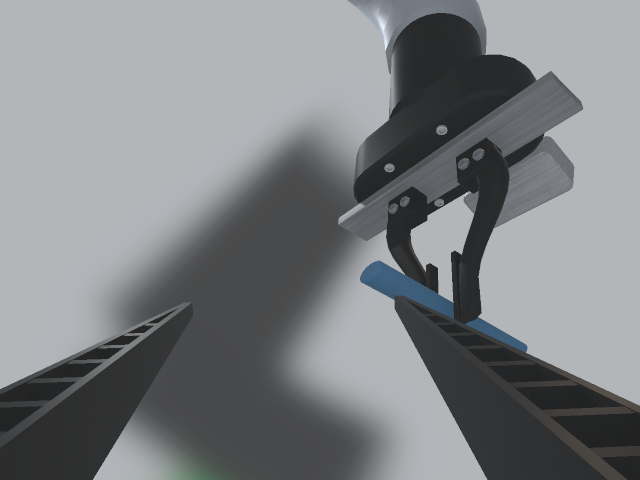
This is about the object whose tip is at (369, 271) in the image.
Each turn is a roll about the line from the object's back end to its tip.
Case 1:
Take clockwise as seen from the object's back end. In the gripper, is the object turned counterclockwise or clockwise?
clockwise
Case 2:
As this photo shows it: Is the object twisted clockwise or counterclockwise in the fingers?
counterclockwise
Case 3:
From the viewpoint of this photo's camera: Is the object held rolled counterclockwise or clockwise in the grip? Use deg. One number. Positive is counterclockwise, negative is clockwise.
12.8
